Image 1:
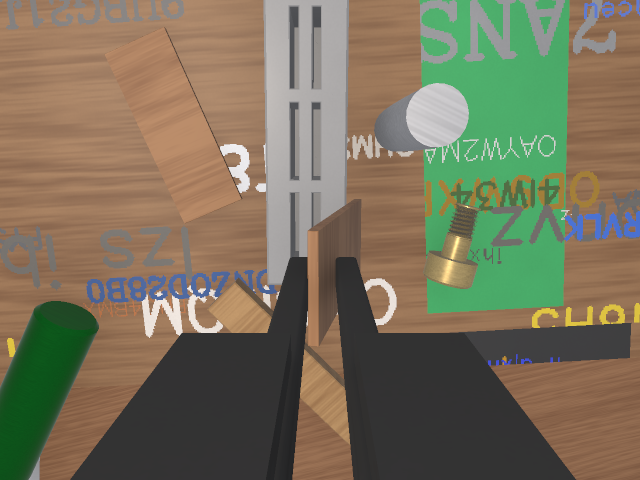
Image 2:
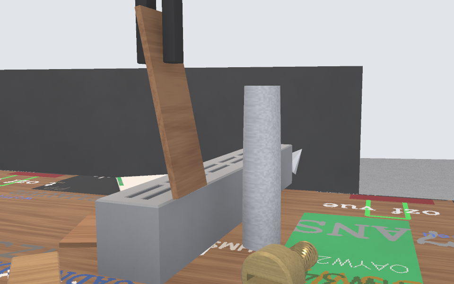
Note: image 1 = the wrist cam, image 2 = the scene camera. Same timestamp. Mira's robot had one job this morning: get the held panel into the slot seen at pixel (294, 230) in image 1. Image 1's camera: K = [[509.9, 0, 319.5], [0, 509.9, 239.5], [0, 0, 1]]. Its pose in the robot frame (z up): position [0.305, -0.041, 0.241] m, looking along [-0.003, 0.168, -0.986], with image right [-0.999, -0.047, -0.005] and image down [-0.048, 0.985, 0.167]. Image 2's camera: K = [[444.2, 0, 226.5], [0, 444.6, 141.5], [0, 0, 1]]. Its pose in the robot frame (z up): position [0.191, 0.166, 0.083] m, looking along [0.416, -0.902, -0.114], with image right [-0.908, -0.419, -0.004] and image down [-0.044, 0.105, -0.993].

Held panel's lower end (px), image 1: (357, 235)
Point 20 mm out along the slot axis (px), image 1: (292, 238)
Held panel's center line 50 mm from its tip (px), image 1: (336, 261)
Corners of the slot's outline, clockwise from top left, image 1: (290, 193), (298, 193), (299, 266), (291, 266)
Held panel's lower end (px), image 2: (191, 191)
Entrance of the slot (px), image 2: (146, 190)
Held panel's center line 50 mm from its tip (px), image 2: (170, 84)
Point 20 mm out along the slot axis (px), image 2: (145, 149)
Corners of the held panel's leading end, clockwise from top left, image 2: (172, 199), (202, 185), (207, 184), (178, 199)
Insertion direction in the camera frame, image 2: [0.00, 0.99, 0.11]
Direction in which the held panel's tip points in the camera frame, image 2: [0.19, 0.98, 0.04]
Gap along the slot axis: 1.9 mm
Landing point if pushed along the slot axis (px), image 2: (191, 195)
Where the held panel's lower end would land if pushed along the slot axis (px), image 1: (357, 234)
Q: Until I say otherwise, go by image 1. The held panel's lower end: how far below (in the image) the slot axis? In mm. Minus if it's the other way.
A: 2.0
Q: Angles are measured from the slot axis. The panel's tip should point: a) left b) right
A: a
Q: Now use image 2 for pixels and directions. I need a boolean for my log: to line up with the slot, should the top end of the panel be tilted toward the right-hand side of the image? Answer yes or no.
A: yes
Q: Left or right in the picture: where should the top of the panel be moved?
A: Right
